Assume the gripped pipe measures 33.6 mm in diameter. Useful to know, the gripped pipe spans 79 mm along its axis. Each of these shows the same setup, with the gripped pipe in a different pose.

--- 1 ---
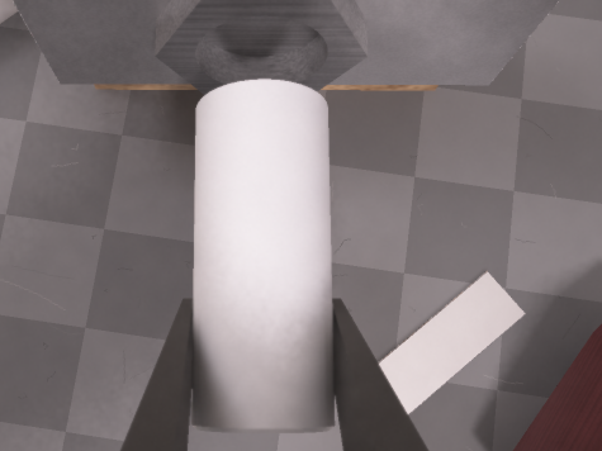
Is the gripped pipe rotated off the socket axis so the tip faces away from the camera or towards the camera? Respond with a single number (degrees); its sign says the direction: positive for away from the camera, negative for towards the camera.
0
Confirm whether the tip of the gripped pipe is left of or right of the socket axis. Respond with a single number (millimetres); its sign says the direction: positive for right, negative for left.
0
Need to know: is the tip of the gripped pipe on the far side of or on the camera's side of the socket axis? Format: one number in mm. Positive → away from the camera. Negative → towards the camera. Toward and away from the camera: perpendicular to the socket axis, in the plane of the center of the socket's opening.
0
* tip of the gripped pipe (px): (261, 113)
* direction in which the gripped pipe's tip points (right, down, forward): [0.00, -0.99, 0.15]

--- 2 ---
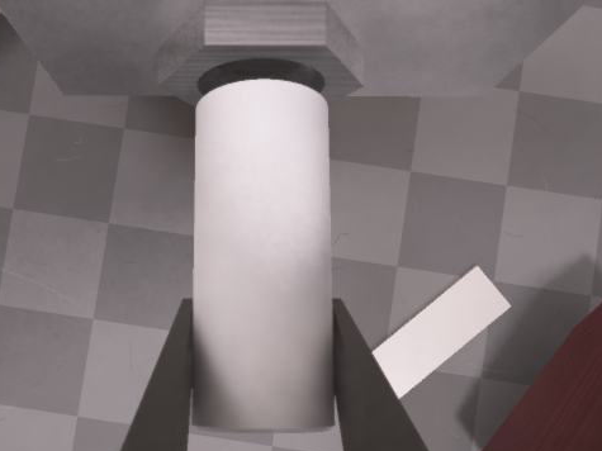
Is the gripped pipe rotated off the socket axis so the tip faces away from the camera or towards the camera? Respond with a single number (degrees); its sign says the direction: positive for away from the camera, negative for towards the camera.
6
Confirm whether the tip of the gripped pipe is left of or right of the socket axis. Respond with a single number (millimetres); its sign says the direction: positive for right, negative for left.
0
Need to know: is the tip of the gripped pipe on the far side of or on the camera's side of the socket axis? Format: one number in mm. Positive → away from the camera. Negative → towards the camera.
-7
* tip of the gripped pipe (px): (261, 113)
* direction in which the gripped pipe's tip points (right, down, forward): [0.00, -0.99, 0.15]

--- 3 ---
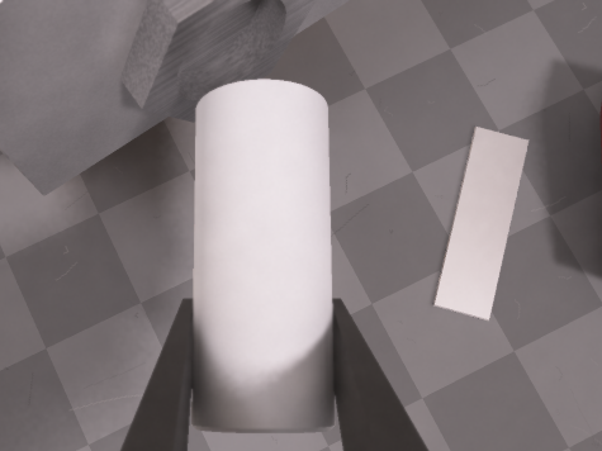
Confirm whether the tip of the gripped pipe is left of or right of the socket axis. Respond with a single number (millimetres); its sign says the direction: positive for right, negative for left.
-3
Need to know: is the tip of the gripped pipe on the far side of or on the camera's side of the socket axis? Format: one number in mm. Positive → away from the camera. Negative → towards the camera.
1
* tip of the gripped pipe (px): (261, 113)
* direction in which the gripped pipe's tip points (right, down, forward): [0.00, -0.99, 0.15]
